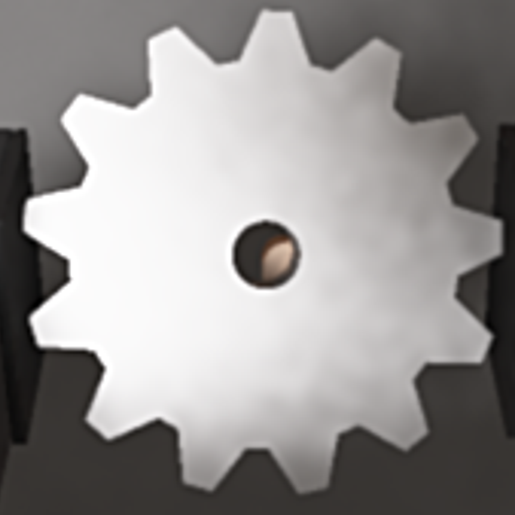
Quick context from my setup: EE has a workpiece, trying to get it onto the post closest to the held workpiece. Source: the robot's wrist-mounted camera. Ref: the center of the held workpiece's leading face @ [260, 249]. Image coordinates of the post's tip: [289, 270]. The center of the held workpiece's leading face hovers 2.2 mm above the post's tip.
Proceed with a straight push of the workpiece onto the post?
No. Swing the workpiece's tail end 2° left, pivoting on its leading end. Shift the workpiece 3 mm right and 2 mm down in the image. Then push it straight on.
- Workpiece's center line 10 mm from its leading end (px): [264, 253]
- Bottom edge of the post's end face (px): [289, 298]
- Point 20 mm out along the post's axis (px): [292, 277]
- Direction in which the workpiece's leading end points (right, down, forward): [-0.05, -0.04, 1.00]
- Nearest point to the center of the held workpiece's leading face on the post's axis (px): [289, 271]
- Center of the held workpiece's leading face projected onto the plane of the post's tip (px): [260, 249]
